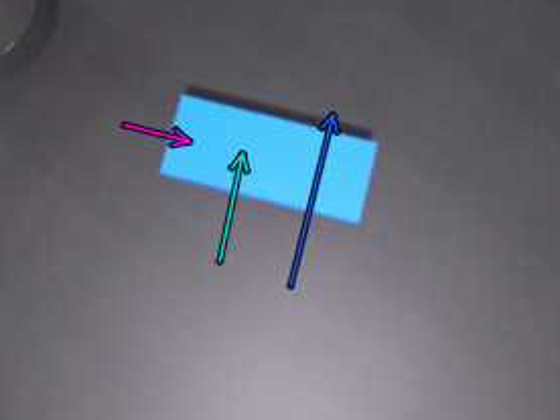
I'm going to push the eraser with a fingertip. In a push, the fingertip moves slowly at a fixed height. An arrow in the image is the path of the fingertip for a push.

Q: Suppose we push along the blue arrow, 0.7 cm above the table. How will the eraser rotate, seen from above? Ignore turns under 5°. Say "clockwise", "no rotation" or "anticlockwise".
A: anticlockwise

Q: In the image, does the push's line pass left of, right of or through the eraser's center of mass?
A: Right of it

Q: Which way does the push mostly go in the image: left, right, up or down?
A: up
